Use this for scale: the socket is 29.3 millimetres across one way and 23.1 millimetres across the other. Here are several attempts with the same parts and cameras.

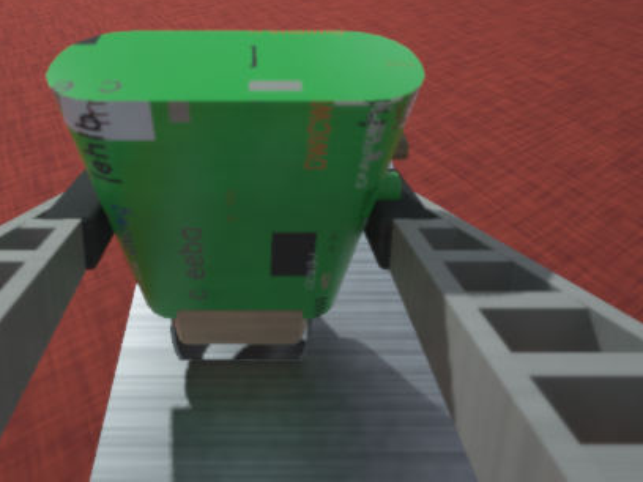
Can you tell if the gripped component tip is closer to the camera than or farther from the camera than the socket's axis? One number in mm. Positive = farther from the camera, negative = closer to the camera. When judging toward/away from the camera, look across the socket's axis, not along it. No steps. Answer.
0.0

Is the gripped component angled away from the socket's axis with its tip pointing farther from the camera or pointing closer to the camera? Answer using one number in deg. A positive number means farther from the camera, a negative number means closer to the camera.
0

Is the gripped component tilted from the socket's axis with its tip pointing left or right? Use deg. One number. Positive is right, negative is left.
0

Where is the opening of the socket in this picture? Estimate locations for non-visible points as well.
(241, 318)

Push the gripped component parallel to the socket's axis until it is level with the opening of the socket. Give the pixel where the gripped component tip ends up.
(241, 318)

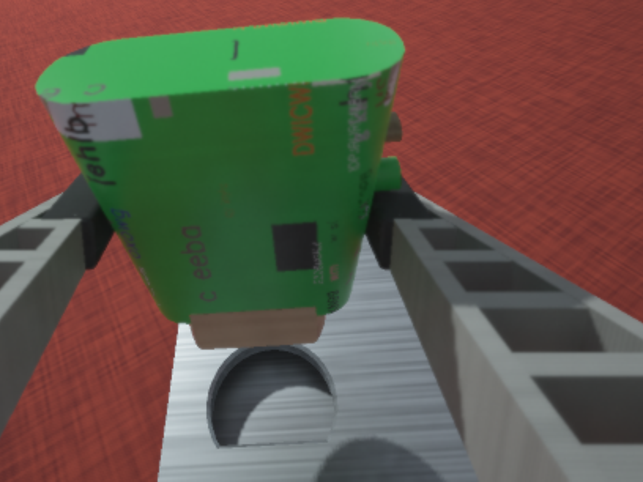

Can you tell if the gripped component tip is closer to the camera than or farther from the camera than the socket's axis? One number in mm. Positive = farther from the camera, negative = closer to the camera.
4.7

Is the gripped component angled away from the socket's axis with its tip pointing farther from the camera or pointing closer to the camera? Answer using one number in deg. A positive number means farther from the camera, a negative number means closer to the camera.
-2

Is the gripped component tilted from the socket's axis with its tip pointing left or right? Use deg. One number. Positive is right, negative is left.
-1

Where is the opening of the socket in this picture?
(271, 400)

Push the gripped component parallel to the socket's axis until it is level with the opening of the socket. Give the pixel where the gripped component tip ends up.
(270, 379)

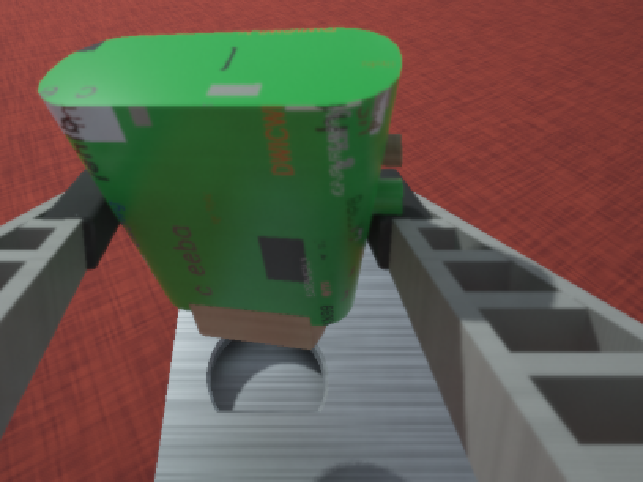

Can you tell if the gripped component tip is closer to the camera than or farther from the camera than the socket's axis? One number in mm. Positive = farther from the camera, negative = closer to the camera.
-2.3

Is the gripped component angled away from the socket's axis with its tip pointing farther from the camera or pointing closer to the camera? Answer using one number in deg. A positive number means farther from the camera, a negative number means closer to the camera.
1

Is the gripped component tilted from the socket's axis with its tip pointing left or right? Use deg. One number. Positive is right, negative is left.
8

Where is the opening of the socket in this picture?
(267, 372)

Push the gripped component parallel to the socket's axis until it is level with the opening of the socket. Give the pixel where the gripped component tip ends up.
(261, 381)

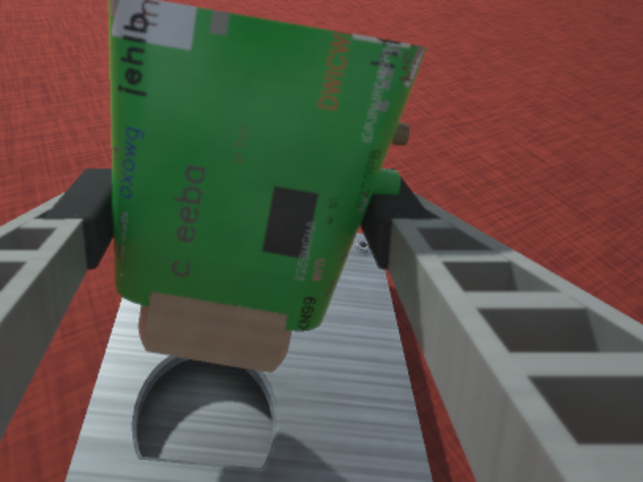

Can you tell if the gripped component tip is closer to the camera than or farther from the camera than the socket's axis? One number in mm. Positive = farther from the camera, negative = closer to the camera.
3.5

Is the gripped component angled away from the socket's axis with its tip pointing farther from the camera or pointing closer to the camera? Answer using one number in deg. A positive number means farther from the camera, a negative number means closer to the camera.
-24

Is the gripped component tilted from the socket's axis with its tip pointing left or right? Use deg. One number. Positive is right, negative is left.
-4

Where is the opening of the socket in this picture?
(206, 414)

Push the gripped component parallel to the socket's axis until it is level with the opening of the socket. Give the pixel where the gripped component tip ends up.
(207, 396)

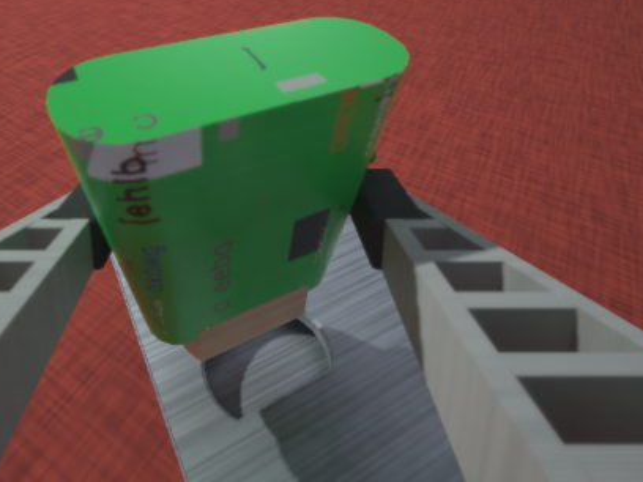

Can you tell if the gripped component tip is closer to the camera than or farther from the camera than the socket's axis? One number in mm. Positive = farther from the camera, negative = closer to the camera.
2.2

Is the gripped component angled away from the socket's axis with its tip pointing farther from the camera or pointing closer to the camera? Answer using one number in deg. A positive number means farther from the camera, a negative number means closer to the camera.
1

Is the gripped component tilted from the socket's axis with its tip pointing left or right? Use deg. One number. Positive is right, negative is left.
-1

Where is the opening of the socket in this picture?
(267, 356)

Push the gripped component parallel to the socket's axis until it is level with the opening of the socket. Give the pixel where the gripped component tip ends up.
(237, 345)

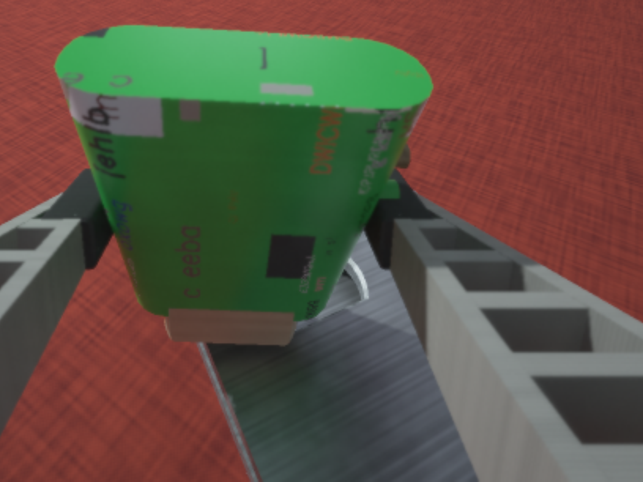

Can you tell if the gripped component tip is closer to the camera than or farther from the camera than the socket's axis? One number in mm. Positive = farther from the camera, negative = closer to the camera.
-8.7

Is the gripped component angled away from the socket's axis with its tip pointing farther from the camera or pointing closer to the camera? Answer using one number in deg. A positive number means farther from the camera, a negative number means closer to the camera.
0

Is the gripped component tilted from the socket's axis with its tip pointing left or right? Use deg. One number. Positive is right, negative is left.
-4

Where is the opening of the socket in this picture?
(300, 287)

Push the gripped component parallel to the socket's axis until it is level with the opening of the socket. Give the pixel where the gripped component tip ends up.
(231, 317)
